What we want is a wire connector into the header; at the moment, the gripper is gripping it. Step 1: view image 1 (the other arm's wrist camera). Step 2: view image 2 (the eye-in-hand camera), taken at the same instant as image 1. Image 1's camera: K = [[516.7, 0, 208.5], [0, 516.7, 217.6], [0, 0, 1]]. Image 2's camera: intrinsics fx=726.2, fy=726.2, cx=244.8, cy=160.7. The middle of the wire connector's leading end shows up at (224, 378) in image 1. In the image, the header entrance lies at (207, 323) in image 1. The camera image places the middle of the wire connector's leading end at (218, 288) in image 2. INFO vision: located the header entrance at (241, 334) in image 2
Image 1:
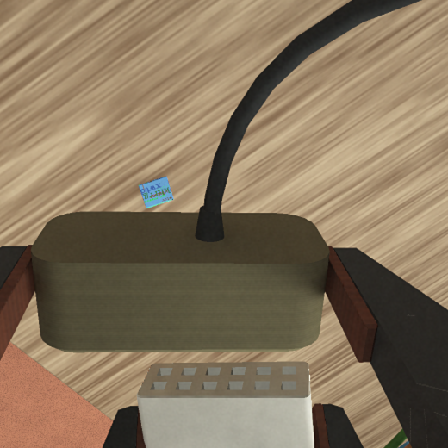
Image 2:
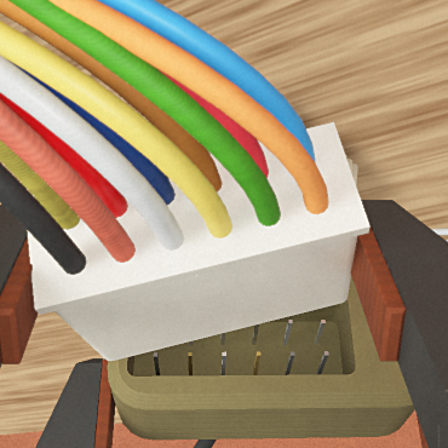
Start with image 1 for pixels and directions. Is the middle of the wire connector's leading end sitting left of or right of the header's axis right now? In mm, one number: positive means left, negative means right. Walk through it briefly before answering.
Leading end at (224, 378), header at (207, 323)
Gap along the axis ≈ 15.8 mm
Pushed straight in, it lands at (226, 320)
Its miss has a component of 19.4 px right
Scale that way ≈ 4.55 px/mm
Offset = 19.4 / 4.55 = 4.3 mm
Answer: -4.3
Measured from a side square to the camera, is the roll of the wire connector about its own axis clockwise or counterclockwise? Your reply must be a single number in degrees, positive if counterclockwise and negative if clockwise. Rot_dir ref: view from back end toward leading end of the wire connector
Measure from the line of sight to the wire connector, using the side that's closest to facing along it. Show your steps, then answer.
Across its leading end, its midline runs from (143, 378) to (309, 377)
Square to the camera, that would run from (140, 387) to (307, 368)
So it's rolled about 11° counterclockwise
Answer: +11
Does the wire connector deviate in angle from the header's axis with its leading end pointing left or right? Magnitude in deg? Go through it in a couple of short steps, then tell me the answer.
Leading end at (224, 378)
10 mm back along its center line: (228, 415)
If it were straight, that would be at (222, 412)
The difference has a component of 5.8 px right
At about 4.2 px/mm, that's 5.8 / 4.2 = 1.4 mm
Its back end leans asin(1.4 / 10) = 8° that way, so its leading end points left
Answer: Left, 8°
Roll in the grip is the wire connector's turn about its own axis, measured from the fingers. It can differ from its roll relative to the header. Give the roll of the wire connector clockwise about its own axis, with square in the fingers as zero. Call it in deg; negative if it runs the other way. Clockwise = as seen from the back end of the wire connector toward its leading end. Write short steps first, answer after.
Across its leading end, its midline runs from (143, 378) to (309, 377)
Square in the fingers, that would run from (140, 388) to (307, 367)
So it's rolled about 12° counterclockwise
Answer: -12
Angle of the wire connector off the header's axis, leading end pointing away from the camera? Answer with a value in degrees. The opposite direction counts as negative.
+7
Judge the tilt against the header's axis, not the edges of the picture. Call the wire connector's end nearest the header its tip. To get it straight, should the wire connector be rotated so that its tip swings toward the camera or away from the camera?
Toward the camera
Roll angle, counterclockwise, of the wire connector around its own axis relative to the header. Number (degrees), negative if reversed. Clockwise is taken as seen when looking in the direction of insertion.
+12
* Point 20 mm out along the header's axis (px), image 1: (205, 396)
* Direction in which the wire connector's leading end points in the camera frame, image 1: [-0.11, -0.96, -0.25]
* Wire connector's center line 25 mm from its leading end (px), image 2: (197, 227)
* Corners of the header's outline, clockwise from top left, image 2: (131, 295), (347, 295), (356, 374), (126, 376)
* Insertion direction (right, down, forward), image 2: [-0.05, 0.58, 0.81]
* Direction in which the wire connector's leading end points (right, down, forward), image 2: [0.08, 0.47, 0.88]
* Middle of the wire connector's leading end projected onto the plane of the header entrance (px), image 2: (216, 327)
